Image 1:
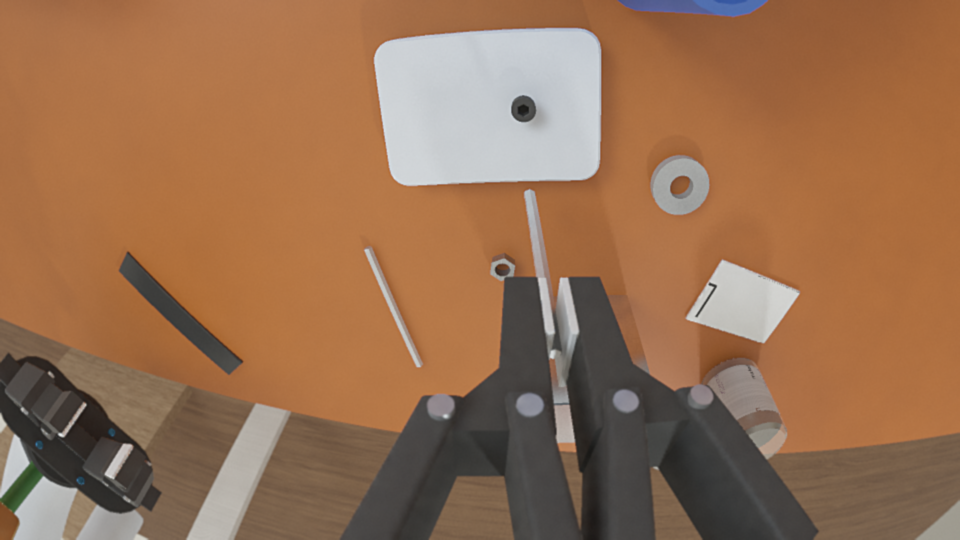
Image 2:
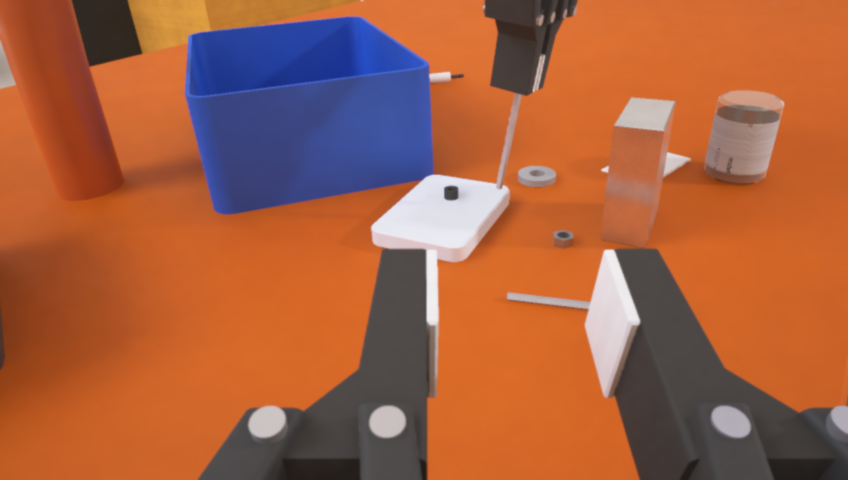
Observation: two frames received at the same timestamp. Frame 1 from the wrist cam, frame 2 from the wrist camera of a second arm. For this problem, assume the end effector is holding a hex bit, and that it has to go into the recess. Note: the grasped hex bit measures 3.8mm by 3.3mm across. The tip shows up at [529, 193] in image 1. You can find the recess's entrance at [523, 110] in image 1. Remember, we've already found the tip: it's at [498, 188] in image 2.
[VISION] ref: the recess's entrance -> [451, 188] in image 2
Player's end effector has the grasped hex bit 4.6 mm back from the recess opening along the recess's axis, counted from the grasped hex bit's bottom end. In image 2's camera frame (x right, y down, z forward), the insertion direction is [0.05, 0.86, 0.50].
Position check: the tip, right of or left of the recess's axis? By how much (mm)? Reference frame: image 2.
right, 26.4 mm

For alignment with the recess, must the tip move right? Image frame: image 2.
no

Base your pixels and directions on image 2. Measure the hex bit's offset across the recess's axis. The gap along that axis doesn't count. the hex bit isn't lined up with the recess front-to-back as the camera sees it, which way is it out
forward, toward the camera

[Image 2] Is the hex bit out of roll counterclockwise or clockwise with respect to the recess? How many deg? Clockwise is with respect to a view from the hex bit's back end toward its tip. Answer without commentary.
clockwise, 4°
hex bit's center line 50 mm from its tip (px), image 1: [545, 295]
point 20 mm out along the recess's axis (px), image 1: [523, 124]
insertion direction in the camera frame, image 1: [0.08, -0.53, 0.84]
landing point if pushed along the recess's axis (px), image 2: [498, 195]
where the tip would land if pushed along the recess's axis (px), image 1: [529, 188]
